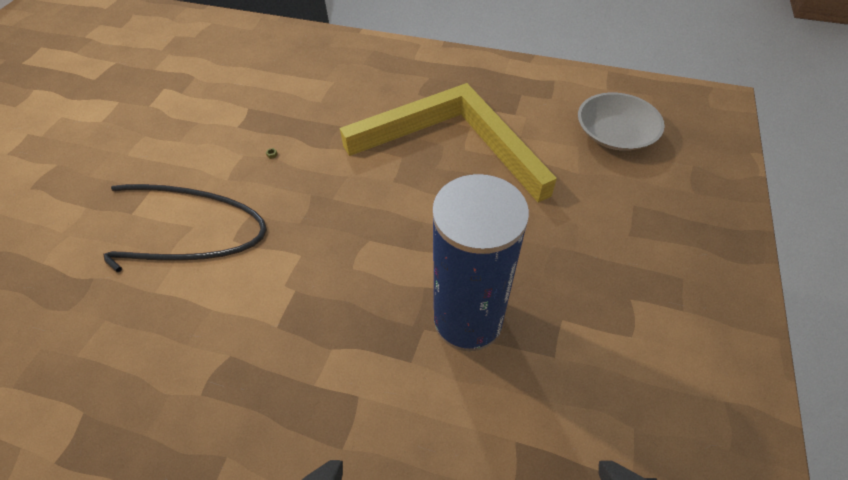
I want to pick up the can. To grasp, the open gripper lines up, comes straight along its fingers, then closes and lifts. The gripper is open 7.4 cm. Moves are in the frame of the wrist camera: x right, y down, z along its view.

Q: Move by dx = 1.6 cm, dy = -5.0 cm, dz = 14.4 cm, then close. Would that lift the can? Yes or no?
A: No

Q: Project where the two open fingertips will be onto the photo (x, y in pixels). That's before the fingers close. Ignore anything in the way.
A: [411, 268] and [538, 267]

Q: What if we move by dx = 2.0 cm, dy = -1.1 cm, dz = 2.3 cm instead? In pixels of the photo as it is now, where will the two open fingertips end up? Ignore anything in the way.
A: [413, 401] and [633, 401]

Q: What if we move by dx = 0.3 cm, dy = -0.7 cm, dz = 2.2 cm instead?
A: [364, 414] and [585, 414]

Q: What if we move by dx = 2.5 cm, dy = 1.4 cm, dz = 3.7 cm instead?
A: [428, 457] and [632, 457]

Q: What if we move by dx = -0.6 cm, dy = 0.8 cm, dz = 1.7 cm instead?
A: [333, 466] and [561, 466]

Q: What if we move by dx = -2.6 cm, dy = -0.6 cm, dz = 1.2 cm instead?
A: [265, 429] and [500, 430]

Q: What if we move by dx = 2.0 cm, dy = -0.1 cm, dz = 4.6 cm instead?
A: [414, 409] and [607, 409]

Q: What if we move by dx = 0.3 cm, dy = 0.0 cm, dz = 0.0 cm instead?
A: [353, 466] and [609, 467]
